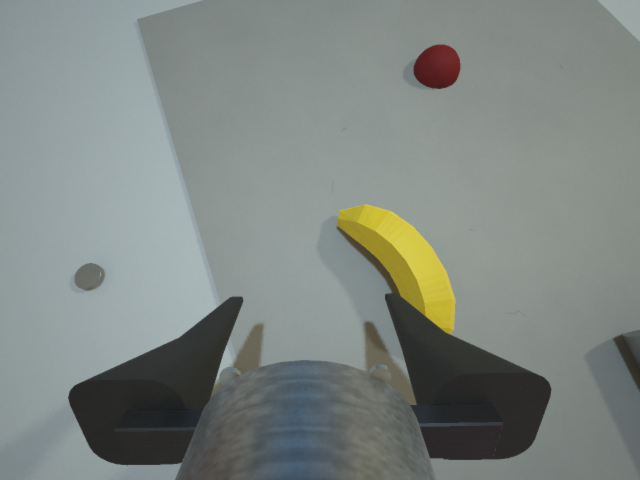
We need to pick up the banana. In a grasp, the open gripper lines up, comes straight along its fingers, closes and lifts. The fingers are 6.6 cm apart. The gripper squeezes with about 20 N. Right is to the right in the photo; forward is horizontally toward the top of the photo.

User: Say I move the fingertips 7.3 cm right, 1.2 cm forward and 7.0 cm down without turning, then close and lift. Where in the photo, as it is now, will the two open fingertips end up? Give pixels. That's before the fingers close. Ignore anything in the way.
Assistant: (375, 293) and (469, 291)

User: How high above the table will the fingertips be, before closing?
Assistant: 0.2 cm

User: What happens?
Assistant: It's held firmly, and lifts cleanly.
